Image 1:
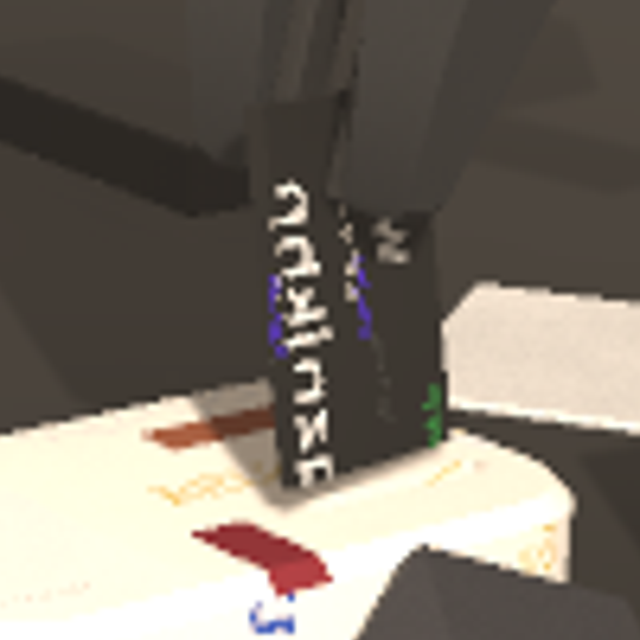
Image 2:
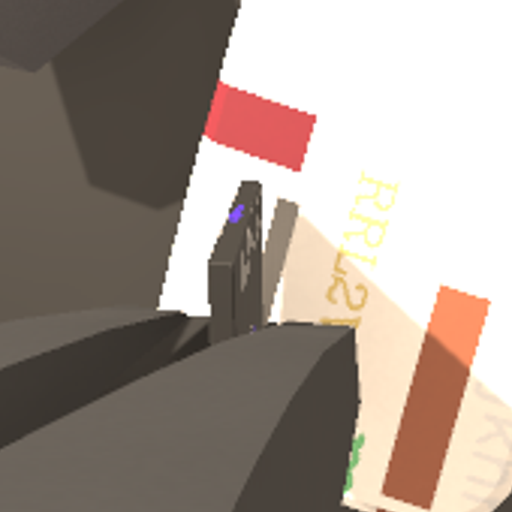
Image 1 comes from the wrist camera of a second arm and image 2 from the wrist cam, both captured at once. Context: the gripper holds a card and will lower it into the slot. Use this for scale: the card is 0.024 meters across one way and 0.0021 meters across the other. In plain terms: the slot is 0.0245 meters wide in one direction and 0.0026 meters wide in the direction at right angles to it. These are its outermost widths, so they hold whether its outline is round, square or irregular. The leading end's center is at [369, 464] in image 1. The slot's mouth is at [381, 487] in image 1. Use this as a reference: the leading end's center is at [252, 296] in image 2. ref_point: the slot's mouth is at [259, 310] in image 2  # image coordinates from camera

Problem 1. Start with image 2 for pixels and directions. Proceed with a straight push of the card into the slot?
No. Swing the card's tail end 12.6° to the left and 5.1° toward the top of the picture, pivoting on its leading end. Twist it 15.4° clockwise, as seen from its tail end. Shift the card 2.1 mm toward the bottom of the picture. Then guide it straight in.
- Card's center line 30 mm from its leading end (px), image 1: [335, 116]
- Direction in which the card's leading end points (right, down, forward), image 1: [0.10, 0.98, 0.19]
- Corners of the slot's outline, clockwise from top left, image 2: [277, 196], [300, 204], [244, 420], [222, 411]
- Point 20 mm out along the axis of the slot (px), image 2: [197, 356]
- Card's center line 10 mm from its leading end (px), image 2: [245, 325]
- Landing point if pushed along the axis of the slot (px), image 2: [260, 291]
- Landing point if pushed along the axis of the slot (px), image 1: [367, 493]
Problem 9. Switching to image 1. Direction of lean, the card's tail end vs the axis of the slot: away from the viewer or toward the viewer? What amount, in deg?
Away, 10.7°
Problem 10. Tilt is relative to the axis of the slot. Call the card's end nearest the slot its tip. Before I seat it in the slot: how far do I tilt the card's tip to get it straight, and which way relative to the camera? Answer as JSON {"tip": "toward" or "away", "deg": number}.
{"tip": "away", "deg": 10.7}
